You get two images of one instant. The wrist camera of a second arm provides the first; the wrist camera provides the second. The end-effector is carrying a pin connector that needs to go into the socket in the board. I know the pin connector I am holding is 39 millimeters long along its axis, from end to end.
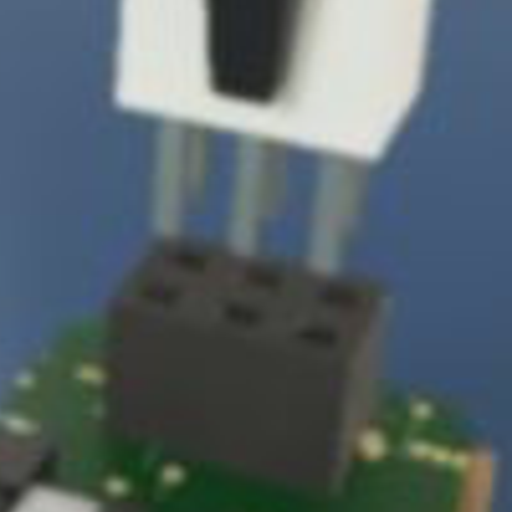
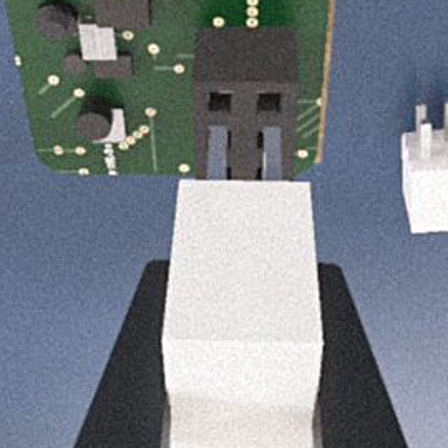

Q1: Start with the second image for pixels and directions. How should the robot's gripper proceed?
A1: It's lined up and straight, so push it straight in.

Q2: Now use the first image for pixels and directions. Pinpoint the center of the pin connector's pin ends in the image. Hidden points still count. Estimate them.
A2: [257, 231]

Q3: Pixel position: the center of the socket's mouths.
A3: [251, 293]

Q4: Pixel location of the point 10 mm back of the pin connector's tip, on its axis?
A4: [265, 141]

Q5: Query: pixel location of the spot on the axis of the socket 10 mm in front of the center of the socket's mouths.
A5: [260, 205]

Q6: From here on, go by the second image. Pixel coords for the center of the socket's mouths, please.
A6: [244, 141]

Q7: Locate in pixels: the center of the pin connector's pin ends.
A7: [244, 171]

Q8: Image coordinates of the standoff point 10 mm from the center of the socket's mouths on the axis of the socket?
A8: [244, 185]

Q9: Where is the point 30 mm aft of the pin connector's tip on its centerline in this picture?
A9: [242, 340]

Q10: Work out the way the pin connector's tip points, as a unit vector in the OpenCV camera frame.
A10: [0.04, -0.57, 0.82]

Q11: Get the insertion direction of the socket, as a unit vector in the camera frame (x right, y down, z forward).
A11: [0.04, -0.58, 0.81]

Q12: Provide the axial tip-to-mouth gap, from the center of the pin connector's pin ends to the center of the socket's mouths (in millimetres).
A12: 7 mm

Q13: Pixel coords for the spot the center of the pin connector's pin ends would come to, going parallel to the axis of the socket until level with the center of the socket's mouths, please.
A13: [244, 141]

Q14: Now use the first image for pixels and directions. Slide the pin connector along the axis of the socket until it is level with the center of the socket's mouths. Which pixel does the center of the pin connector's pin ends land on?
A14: [250, 292]
